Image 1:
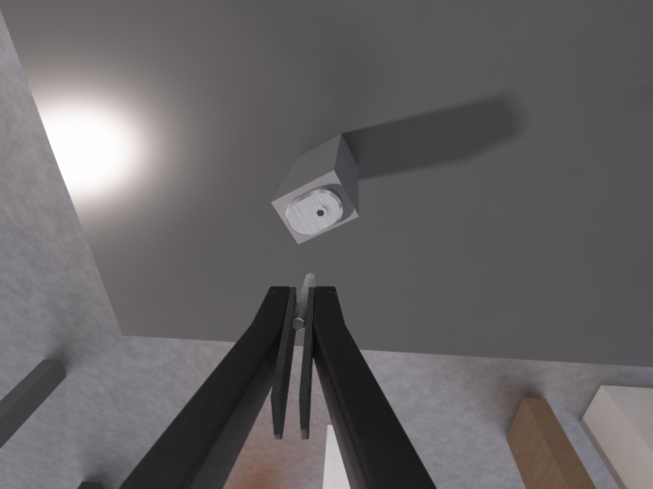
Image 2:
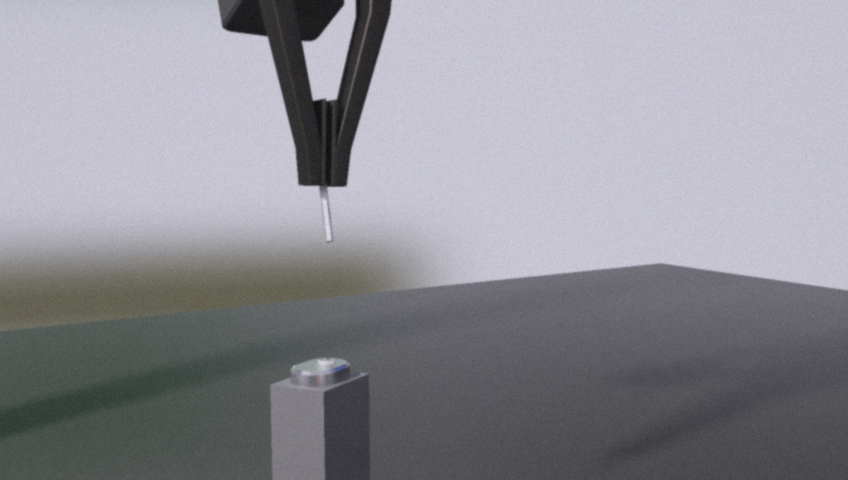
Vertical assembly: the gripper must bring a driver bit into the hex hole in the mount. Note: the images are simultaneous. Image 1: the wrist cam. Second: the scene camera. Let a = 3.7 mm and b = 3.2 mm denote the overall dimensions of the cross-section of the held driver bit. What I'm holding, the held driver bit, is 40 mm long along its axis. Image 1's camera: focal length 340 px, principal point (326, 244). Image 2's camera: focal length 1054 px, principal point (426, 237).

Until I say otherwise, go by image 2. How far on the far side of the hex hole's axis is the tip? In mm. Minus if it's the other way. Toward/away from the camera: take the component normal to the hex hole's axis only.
-1.5
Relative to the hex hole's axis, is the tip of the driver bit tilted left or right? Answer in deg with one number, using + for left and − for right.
-6
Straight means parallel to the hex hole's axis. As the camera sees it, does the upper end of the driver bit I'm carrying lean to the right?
No
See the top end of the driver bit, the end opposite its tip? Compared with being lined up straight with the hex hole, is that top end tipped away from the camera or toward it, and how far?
Away from the camera, 16 degrees.
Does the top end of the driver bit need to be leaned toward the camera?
Yes
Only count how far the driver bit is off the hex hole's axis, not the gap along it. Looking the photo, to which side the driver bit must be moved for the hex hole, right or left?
Left
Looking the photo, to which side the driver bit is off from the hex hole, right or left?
Right
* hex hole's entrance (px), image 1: (320, 213)
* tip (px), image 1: (310, 277)
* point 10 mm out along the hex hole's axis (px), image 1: (318, 221)
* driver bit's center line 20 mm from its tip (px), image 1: (305, 296)
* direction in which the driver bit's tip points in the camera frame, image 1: [0.03, -0.20, 0.98]
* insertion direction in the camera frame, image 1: [0.08, -0.48, 0.88]
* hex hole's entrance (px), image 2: (326, 359)
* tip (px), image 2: (329, 241)
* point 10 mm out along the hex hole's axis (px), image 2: (325, 337)
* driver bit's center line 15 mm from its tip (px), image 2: (325, 208)
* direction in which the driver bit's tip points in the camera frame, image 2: [0.13, 0.98, -0.16]
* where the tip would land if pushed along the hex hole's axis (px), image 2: (331, 360)
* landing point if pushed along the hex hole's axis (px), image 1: (323, 217)
